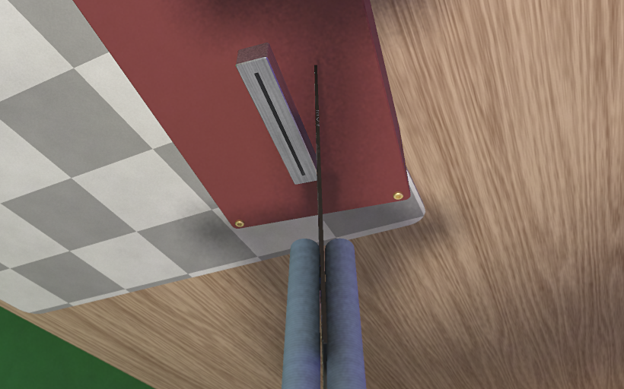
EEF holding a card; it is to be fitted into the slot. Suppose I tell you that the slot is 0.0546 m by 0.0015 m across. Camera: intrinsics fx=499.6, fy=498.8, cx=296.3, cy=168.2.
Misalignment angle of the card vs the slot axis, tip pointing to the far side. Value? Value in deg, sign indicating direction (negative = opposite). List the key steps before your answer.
If it were straight, the card would be seen about 43° from end-on
It's seen about 47° from end-on
Its back end leans 47 - 43 = 4° to the far side, so its tip points to the near side
=> -4
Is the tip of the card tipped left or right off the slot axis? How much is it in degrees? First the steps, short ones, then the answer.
Tip at (316, 123)
50 mm back along its center line: (320, 250)
If it were straight, that would be at (317, 242)
The difference has a component of 4.5 px right
At about 3.47 px/mm, that's 4.5 / 3.47 = 1.3 mm
Its back end leans asin(1.3 / 50) = 1° that way, so its tip points left
=> 1° left
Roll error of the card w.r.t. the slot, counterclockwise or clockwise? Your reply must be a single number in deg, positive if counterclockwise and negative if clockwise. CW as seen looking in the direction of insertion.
-15
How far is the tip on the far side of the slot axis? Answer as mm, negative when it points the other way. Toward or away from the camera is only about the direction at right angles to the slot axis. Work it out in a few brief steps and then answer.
Tip at (316, 123), slot at (282, 129)
Gap along the axis ≈ 7.0 mm
Pushed straight in, it lands at (316, 110)
Its miss has a component of 19.9 px to the near side
Scale that way ≈ 2.01 px/mm
Offset = 19.9 / 2.01 = 9.9 mm
=> -9.9
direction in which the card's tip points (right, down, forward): [0.00, -0.79, 0.61]
